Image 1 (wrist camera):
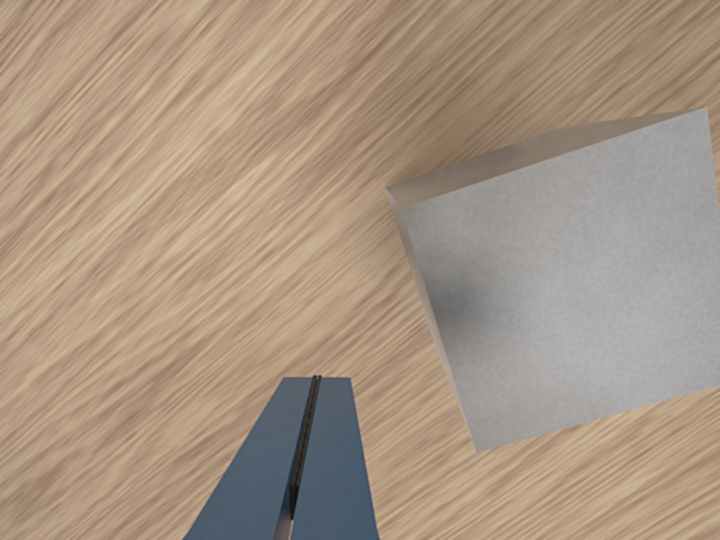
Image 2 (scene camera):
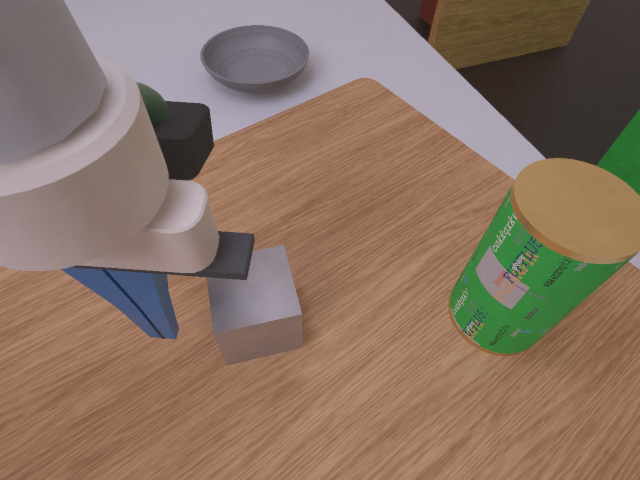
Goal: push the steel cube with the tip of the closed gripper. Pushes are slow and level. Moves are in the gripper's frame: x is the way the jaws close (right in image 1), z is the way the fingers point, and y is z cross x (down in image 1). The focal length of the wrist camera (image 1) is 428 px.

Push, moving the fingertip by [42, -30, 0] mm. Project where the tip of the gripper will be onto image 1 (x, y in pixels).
[506, 265]

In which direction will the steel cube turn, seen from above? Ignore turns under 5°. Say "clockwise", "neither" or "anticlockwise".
clockwise
